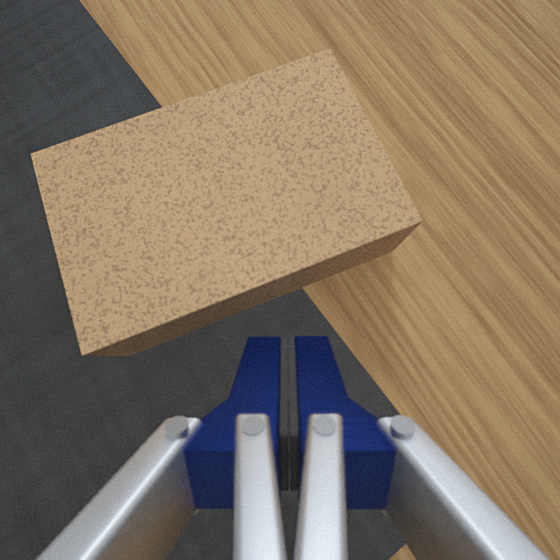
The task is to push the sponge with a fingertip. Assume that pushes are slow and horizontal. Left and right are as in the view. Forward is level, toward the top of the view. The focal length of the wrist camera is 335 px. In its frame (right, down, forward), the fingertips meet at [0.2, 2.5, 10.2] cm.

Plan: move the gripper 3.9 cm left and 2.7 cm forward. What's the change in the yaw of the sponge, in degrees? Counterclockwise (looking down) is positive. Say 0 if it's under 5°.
-25

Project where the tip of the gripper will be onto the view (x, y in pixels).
[166, 276]

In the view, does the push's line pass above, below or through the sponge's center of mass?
Below it
